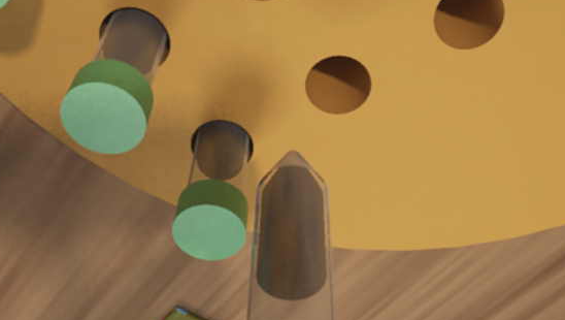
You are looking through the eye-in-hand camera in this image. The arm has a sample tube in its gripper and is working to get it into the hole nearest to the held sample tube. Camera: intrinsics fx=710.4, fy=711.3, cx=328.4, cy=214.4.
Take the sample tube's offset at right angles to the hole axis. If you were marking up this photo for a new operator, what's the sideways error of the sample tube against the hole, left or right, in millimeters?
Left, 9.9 mm
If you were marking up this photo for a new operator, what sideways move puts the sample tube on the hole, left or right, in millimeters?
Right, 9.9 mm
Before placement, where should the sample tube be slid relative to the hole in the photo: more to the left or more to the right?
It should be slid more to the right.
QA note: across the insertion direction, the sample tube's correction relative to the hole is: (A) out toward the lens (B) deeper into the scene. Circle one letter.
B
